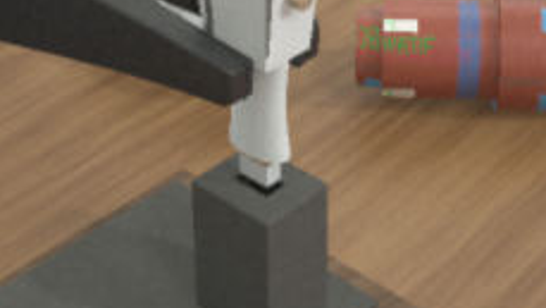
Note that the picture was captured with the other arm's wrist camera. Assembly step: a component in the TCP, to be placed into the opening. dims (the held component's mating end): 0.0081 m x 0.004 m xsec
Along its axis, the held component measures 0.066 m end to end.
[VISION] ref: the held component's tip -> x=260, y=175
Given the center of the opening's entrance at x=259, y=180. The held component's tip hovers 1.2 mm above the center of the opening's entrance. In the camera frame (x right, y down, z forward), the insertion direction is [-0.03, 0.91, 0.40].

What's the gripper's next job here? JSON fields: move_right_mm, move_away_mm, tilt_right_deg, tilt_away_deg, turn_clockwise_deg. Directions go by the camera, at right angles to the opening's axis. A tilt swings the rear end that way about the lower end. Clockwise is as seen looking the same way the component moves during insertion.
{"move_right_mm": -0.1, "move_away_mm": -0.3, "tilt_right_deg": 0, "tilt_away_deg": 0, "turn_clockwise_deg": 0}
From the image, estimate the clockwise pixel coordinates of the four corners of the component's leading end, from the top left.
x=240, y=172, x=253, y=164, x=279, y=178, x=266, y=187
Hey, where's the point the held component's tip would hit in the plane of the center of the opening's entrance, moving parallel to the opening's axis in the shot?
x=260, y=179
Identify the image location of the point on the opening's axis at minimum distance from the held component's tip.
x=259, y=176
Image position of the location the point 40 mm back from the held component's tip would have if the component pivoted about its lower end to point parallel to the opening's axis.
x=257, y=8
